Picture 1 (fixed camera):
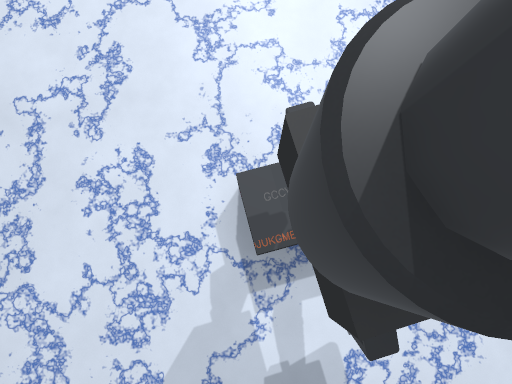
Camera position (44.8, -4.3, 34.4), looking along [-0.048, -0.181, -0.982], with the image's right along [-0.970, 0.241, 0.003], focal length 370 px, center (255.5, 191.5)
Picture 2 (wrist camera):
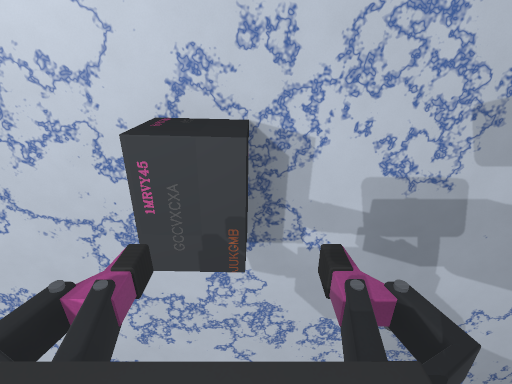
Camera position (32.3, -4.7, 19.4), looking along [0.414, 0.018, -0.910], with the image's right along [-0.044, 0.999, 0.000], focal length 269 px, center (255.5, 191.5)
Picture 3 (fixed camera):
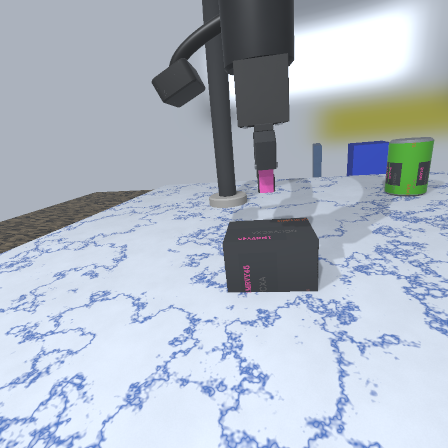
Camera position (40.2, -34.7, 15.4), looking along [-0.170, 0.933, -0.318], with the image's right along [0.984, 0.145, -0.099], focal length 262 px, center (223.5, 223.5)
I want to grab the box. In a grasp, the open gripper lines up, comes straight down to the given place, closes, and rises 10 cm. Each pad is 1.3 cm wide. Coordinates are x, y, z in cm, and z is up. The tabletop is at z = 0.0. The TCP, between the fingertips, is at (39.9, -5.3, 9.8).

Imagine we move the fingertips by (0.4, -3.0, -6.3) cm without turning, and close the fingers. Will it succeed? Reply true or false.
true

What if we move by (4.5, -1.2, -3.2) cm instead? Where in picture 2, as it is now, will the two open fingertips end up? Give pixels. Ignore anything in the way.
(159, 283) and (278, 283)

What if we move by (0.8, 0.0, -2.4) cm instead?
(169, 242) and (307, 241)

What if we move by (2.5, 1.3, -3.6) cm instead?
(199, 254) and (322, 254)
